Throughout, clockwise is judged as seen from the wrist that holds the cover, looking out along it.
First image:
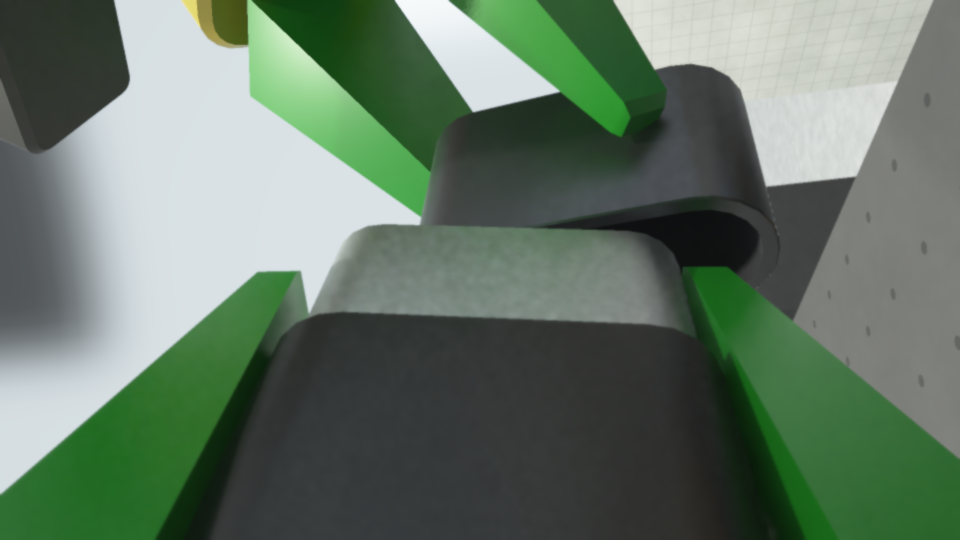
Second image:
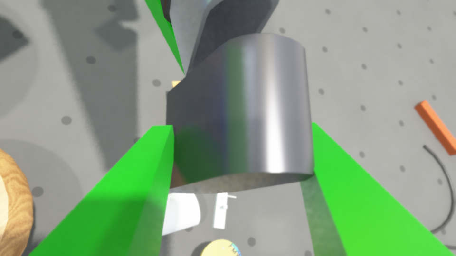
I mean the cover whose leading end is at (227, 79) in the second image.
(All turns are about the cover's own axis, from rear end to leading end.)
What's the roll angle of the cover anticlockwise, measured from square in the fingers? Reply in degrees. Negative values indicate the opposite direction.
-32
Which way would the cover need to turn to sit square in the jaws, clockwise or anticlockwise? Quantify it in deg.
anticlockwise, 32 degrees
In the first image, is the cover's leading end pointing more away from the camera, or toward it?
toward
